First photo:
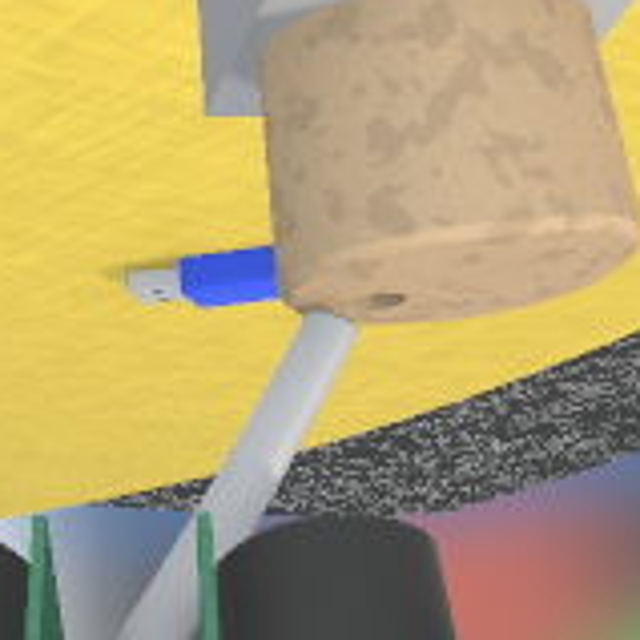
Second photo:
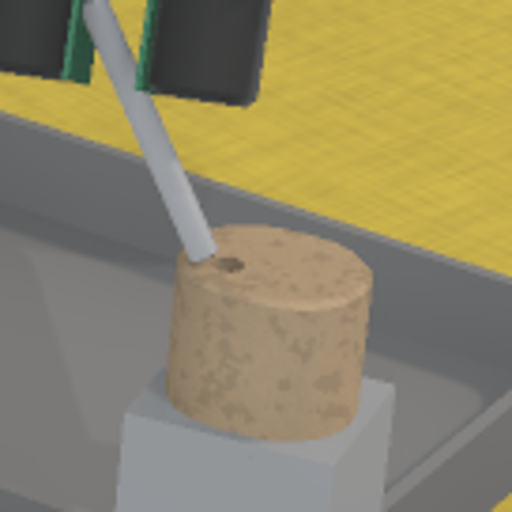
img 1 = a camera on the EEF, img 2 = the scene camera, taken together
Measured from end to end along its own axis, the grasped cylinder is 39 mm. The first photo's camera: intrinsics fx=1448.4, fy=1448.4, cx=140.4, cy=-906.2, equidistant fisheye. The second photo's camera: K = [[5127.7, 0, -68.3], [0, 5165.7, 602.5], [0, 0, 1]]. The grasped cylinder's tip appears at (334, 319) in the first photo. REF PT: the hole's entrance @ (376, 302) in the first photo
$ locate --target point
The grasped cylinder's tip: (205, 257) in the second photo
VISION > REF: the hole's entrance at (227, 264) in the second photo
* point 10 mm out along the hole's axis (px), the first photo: (391, 423)
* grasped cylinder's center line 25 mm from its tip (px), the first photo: (174, 602)
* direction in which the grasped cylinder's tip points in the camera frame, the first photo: [0.46, -0.34, 0.82]
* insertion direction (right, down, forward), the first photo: [-0.02, -0.43, 0.90]
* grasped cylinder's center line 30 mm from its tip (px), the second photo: (117, 57)
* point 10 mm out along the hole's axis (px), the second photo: (234, 197)
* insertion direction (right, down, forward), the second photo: [-0.06, 0.86, 0.51]
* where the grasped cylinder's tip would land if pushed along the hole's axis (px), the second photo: (204, 263)
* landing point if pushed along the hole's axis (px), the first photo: (333, 308)
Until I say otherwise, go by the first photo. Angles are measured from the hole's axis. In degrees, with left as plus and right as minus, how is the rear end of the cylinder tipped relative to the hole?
+28°
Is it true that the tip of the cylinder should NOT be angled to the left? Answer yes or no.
no
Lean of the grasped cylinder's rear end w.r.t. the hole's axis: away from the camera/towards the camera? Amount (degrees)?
towards, 7°
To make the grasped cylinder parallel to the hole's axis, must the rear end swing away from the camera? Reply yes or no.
yes
